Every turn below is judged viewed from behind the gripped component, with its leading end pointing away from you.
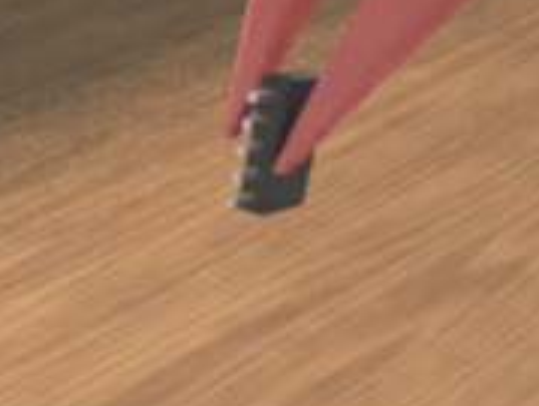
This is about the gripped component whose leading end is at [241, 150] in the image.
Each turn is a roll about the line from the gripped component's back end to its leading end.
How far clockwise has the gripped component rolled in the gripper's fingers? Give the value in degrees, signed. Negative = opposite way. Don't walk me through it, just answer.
18
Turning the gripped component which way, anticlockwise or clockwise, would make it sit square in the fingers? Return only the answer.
Anticlockwise
